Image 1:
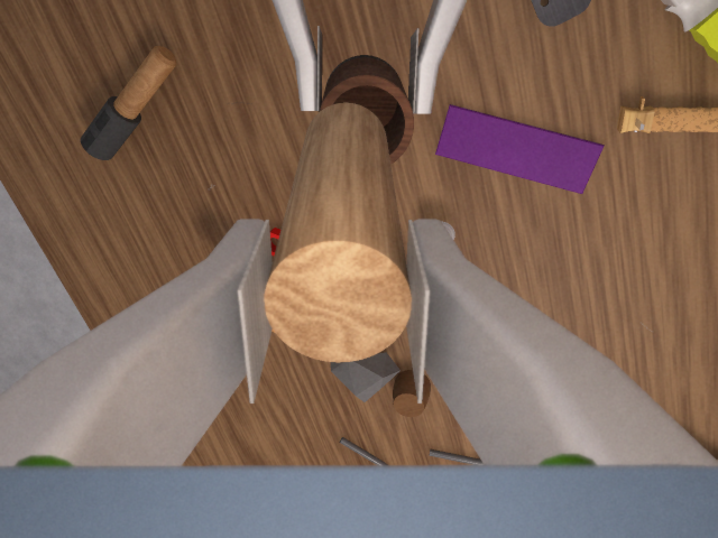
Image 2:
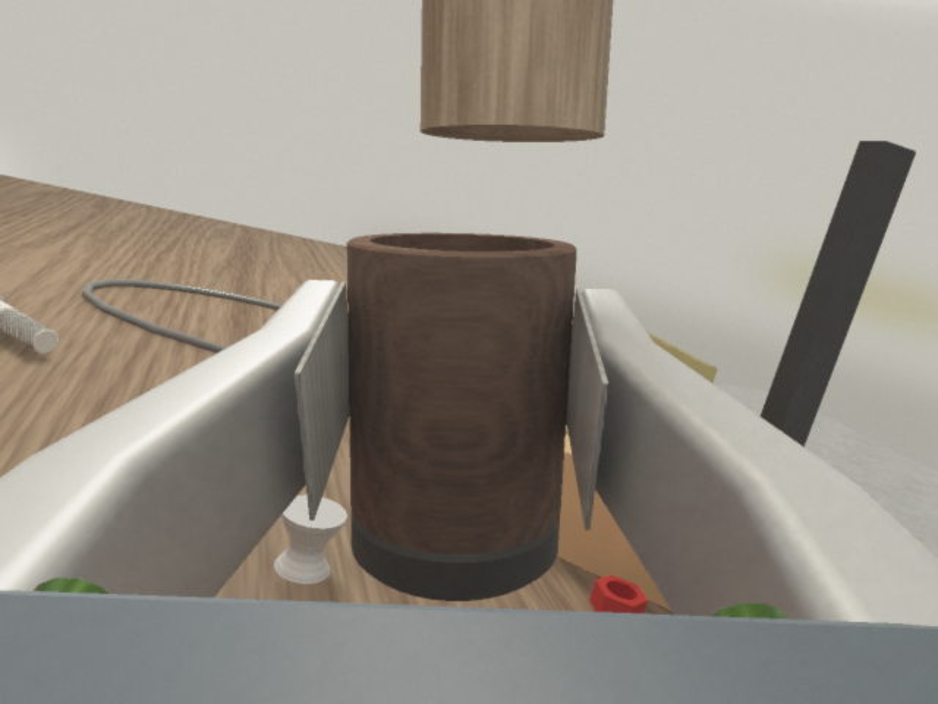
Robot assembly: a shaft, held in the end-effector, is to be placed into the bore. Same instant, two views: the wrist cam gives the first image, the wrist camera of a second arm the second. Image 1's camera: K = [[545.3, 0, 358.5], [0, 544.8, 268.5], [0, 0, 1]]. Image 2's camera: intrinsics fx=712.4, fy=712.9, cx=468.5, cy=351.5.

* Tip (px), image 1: x=346, y=144
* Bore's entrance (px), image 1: x=366, y=125
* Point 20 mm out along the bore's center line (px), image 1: x=367, y=141
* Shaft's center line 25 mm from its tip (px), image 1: x=344, y=171
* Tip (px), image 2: x=511, y=134
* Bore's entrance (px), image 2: x=462, y=241
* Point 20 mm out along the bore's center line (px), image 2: x=465, y=100
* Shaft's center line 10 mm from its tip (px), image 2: x=514, y=62
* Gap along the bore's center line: 15.6 mm
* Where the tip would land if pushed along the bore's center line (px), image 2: x=507, y=241
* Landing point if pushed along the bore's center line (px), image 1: x=346, y=131
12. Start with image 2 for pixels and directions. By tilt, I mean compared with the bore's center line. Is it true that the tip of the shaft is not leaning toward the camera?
No
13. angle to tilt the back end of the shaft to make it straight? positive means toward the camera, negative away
+2°
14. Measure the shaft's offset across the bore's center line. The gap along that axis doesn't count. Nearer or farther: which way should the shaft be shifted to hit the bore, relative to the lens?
Nearer
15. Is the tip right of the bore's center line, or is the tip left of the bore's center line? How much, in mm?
6.8 mm right
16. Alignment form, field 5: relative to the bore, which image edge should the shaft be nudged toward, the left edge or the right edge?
Left edge
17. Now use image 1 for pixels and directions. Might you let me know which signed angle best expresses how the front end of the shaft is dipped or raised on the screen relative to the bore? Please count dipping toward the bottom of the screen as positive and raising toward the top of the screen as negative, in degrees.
-2°
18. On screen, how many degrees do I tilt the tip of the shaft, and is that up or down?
2°, down
